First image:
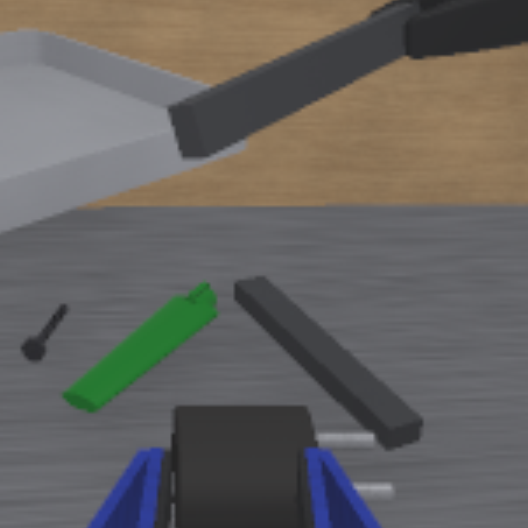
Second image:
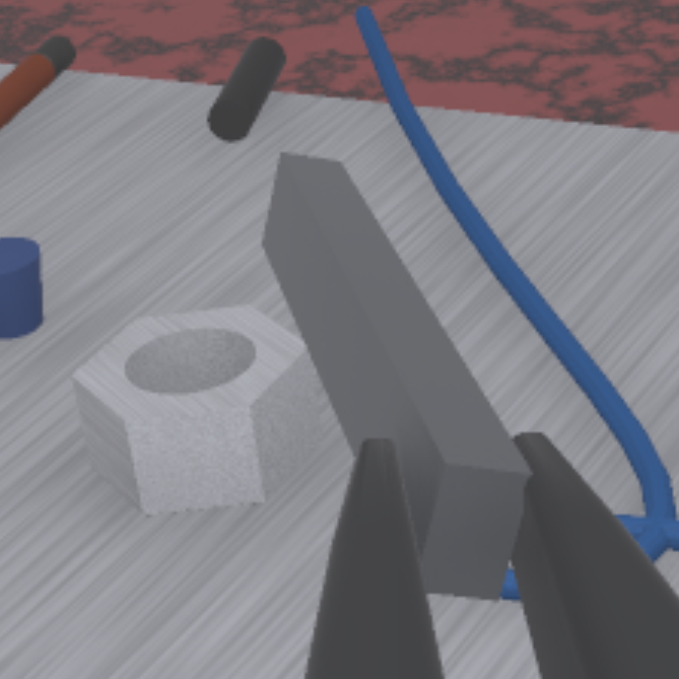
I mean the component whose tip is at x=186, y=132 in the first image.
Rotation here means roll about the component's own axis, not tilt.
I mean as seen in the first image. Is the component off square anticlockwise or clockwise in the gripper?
Anticlockwise
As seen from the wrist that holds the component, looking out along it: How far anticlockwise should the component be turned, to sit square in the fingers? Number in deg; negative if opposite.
13
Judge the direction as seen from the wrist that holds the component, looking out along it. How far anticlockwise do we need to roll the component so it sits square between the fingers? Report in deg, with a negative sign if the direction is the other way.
13
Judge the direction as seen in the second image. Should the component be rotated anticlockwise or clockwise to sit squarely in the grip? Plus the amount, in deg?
Anticlockwise, 13°
